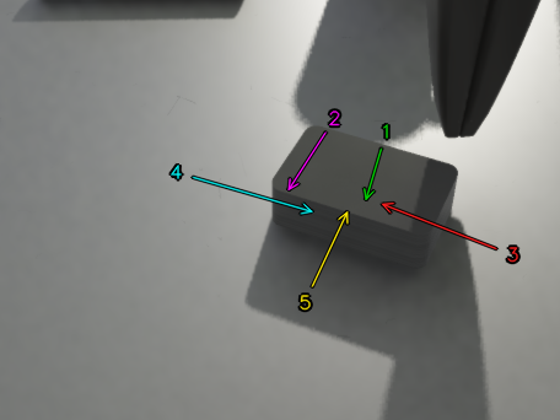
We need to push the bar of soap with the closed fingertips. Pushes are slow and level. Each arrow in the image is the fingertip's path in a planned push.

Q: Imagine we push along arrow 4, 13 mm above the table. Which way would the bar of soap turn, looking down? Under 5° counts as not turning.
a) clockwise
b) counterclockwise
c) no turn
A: b
